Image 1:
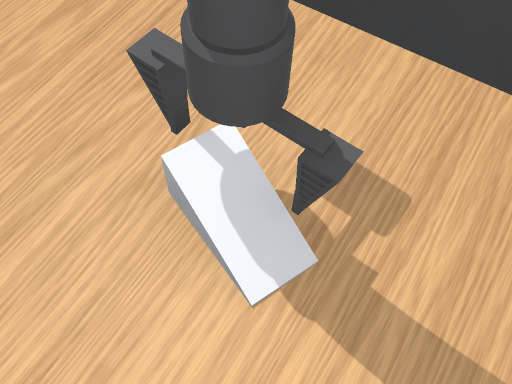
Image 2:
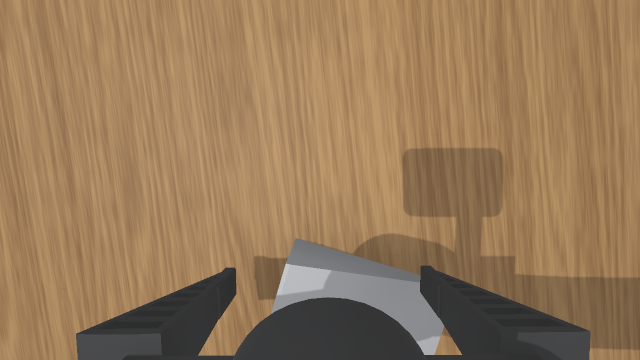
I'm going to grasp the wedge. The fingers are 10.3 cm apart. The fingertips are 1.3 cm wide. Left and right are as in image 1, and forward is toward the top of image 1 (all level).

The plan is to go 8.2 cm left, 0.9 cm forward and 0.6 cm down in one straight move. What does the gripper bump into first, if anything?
The wedge
